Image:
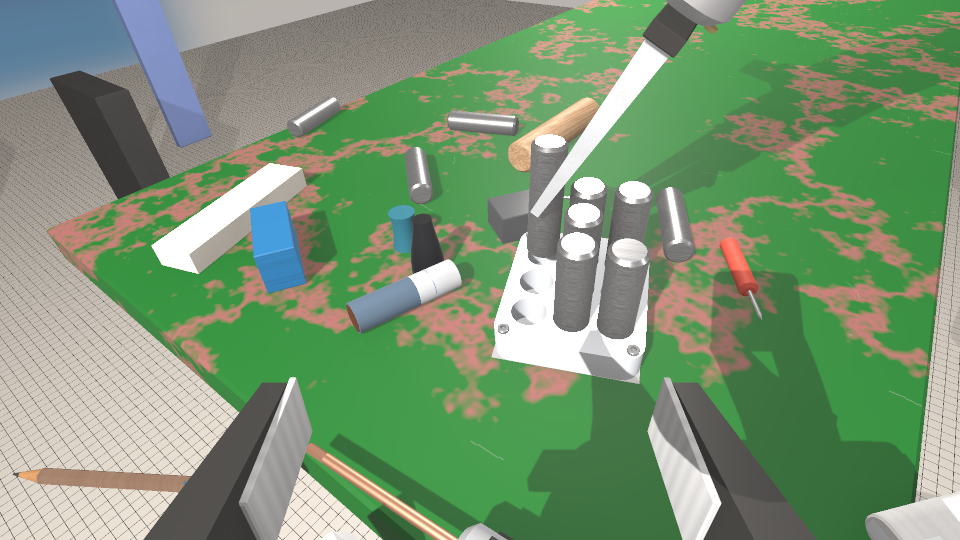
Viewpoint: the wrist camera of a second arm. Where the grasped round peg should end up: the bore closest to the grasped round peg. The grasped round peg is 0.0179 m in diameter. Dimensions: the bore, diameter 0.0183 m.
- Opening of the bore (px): (543, 254)

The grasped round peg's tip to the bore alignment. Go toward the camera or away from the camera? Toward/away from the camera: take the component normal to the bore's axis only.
Away
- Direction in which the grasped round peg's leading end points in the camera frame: [0.03, 0.76, 0.64]
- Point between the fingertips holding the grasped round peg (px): (544, 200)
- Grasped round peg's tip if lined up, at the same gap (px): (543, 248)
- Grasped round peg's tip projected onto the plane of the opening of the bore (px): (542, 256)

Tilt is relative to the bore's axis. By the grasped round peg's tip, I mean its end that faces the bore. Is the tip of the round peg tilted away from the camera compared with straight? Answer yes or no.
no

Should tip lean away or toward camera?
away
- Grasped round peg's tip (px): (542, 249)
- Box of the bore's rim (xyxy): [527, 243, 559, 265]

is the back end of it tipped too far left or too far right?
right

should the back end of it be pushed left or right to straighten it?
left
